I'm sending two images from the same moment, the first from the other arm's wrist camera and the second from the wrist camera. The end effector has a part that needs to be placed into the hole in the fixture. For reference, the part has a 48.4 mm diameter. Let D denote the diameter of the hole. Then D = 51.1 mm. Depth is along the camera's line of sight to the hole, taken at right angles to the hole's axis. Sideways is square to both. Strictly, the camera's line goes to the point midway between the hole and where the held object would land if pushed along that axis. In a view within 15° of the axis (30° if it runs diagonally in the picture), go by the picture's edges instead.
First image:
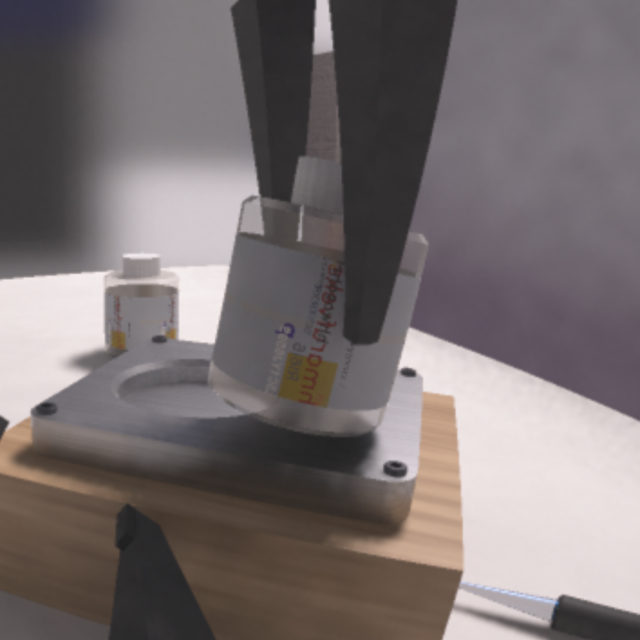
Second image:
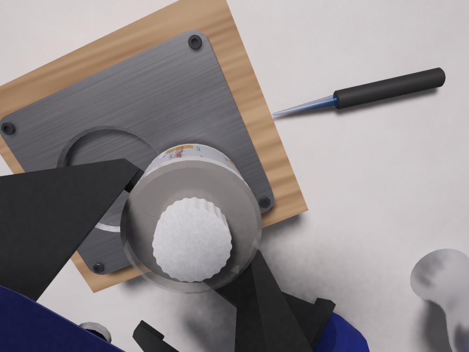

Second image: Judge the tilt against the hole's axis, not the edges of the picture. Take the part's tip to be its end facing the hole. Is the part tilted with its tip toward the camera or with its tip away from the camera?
It's tilted 9.2° with its tip away from the camera.

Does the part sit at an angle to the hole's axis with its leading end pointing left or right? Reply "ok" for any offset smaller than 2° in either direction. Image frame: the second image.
ok

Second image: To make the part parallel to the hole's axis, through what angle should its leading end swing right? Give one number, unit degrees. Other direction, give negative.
1.1
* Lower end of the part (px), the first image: (294, 402)
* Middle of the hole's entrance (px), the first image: (198, 384)
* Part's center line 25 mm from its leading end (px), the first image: (315, 312)
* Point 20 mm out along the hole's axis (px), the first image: (200, 322)
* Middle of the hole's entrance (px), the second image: (113, 181)
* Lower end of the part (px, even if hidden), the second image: (192, 193)
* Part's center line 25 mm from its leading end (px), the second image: (192, 209)
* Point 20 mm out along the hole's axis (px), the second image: (99, 197)
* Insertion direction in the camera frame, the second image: [-0.02, -0.33, 0.94]
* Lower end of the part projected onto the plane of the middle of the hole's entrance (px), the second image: (193, 189)
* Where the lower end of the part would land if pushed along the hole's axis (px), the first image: (292, 422)
